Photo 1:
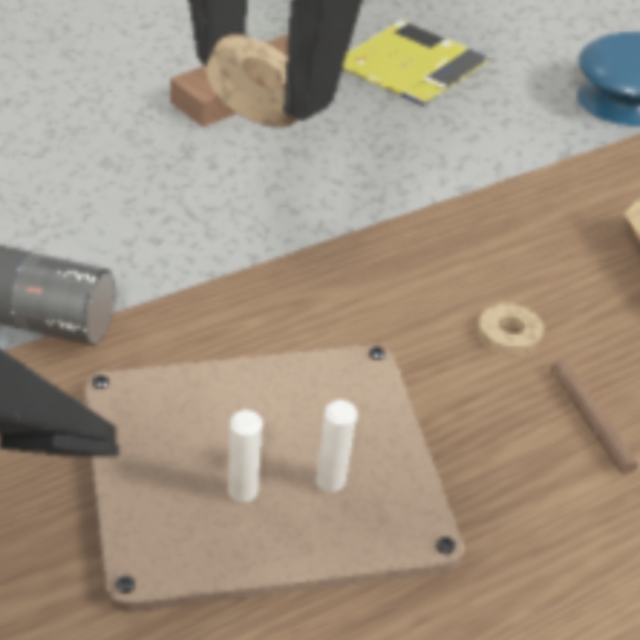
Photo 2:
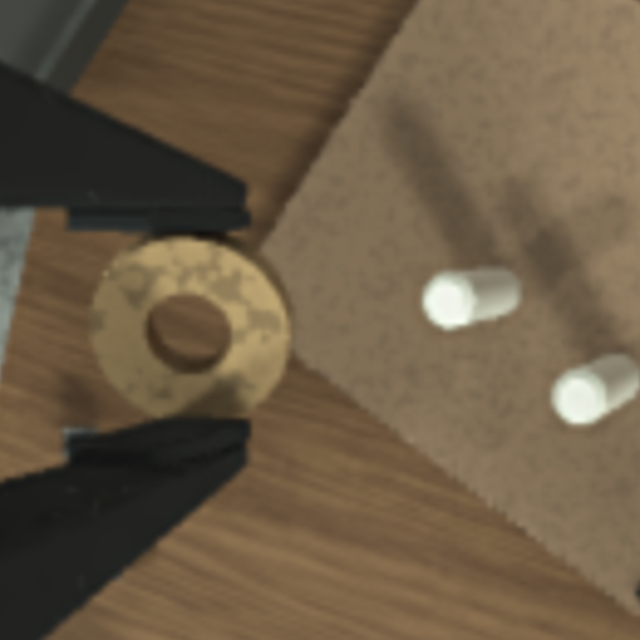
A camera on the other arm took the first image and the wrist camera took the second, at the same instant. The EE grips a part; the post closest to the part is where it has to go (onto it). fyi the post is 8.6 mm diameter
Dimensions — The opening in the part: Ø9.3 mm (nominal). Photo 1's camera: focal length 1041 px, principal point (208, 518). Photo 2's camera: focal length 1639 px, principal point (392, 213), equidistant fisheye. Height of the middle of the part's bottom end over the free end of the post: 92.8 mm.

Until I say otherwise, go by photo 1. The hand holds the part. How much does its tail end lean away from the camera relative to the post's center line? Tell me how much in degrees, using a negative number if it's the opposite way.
-3

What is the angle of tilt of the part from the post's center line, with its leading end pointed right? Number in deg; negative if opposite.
-25

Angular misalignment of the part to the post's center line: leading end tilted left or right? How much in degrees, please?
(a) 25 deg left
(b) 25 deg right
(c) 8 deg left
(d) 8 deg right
a

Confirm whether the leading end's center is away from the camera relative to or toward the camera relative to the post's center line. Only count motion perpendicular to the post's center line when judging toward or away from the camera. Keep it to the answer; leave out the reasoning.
away

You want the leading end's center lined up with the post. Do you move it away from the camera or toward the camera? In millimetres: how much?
toward, 3.0 mm
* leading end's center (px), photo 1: (253, 90)
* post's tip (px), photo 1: (246, 419)
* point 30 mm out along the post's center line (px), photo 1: (250, 335)
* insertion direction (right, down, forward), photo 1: [0.00, 0.61, 0.79]
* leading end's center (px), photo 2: (195, 317)
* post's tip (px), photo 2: (446, 300)
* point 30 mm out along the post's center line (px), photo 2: (383, 312)
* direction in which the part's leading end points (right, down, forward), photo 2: [0.06, -0.34, 0.94]
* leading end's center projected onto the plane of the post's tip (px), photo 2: (452, 280)
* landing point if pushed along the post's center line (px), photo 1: (240, 410)

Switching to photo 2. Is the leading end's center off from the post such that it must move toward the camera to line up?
no
